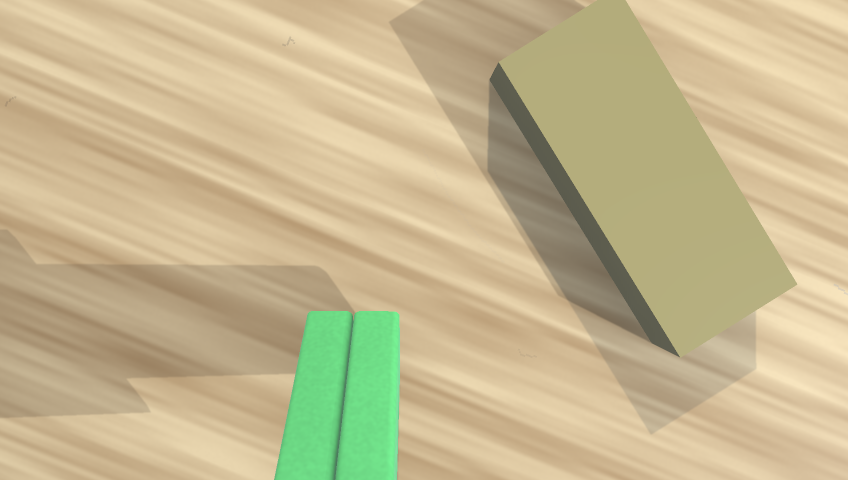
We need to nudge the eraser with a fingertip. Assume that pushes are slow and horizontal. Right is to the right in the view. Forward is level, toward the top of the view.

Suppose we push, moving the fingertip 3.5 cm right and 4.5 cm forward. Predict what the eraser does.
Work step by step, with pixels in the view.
The push goes from (355, 341) to (559, 84).
In the view, it goes mostly up.
The center of mass is at (635, 177).
The push's line passes left of the center of mass.
Pushing up, left of the center of mass, turns it clockwise.
Answer: It slides, and turns clockwise by about 30° (seen from above).

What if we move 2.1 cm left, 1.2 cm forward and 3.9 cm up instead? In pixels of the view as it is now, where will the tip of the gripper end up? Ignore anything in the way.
(133, 303)
